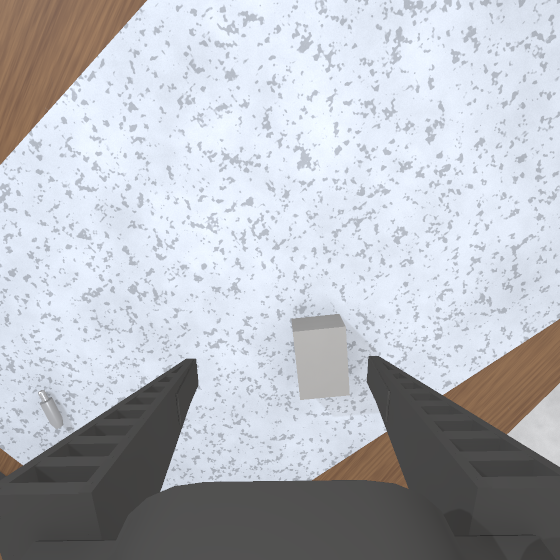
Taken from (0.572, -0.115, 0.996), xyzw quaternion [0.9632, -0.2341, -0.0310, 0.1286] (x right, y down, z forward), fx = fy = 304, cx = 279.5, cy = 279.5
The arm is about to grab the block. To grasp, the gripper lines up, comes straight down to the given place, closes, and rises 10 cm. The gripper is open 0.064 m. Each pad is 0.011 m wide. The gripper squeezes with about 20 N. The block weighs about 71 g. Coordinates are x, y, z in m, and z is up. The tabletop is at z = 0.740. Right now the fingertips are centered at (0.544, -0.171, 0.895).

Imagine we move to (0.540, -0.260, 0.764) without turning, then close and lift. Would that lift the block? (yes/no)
yes
